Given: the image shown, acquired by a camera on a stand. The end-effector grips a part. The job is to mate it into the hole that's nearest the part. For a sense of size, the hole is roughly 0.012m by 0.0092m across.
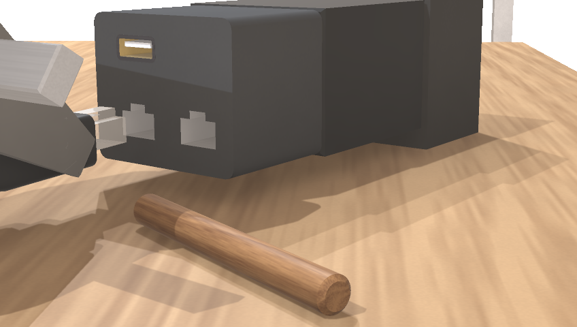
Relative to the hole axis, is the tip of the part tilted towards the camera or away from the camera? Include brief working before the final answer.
If it were straight, the part would be seen about 48° from end-on
It's seen about 42° from end-on
Its rear end leans 48 - 42 = 6° towards the camera, so its tip points away from the camera
Answer: away

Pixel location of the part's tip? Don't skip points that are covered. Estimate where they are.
(109, 127)

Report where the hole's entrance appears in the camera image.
(138, 124)

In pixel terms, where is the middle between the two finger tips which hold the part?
(54, 152)

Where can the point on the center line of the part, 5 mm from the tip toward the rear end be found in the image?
(96, 130)

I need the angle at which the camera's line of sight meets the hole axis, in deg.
47

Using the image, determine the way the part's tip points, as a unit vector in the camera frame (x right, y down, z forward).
[0.51, -0.19, 0.84]

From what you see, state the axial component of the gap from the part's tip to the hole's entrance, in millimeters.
10.5

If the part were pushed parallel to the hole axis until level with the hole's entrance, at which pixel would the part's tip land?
(138, 122)

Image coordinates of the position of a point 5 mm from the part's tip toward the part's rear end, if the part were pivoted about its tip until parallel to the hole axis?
(94, 130)

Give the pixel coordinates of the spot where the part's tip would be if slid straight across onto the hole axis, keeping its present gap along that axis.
(109, 130)
